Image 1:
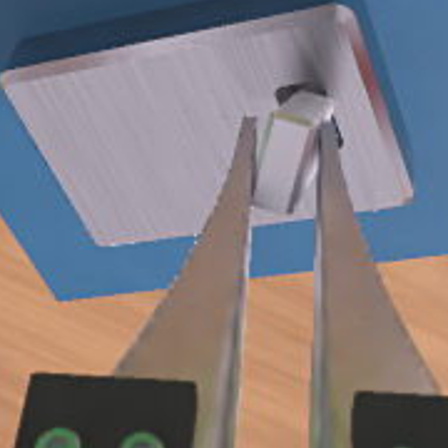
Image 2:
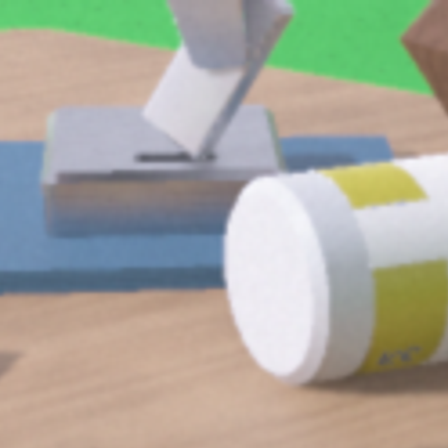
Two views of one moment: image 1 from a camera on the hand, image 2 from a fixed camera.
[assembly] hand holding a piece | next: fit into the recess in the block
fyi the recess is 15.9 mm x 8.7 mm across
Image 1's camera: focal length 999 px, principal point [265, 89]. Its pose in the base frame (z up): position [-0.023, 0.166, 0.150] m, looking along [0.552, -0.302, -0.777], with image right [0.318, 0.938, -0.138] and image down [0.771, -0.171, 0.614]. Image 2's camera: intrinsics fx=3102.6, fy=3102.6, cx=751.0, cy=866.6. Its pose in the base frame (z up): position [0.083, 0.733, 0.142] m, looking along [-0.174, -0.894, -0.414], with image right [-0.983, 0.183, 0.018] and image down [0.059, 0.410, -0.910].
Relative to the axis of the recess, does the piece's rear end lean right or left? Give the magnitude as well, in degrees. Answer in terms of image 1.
left, 5 degrees

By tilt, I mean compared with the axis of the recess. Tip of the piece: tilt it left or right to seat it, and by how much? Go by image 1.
Left by 5°

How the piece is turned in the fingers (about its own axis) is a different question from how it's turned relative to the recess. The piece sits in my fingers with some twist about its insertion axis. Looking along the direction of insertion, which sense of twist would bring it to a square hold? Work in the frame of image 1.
Counterclockwise

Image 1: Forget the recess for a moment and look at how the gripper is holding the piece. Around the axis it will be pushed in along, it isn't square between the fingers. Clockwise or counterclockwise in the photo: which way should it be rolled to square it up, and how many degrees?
counterclockwise, 13 degrees

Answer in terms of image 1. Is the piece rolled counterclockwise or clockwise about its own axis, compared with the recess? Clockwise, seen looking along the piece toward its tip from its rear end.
clockwise

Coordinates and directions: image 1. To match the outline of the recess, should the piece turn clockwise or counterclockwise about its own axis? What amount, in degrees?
counterclockwise, 29 degrees

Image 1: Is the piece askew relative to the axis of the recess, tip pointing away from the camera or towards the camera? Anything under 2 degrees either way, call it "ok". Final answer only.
away

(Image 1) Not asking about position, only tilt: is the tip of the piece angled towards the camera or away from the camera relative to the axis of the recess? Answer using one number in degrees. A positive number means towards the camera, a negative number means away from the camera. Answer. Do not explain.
-33
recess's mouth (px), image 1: [309, 119]
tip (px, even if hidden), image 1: [306, 132]
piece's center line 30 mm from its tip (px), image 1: [284, 159]
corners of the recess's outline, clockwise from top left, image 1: [271, 88], [320, 79], [346, 148], [299, 156]
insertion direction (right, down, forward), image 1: [0.14, -0.61, 0.78]
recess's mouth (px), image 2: [175, 157]
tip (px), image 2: [174, 138]
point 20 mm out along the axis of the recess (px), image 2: [169, 52]
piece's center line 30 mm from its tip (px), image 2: [251, 7]
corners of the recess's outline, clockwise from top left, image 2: [133, 153], [216, 151], [218, 161], [133, 162]
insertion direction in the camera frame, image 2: [-0.02, 0.91, 0.41]
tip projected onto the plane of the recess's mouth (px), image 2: [175, 157]
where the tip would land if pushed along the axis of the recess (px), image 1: [308, 119]
